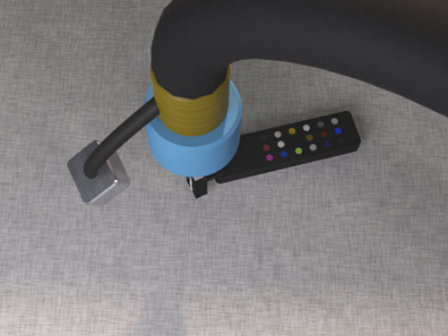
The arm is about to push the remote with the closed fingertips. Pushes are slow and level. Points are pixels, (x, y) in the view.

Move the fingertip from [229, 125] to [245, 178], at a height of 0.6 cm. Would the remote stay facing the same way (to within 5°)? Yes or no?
No
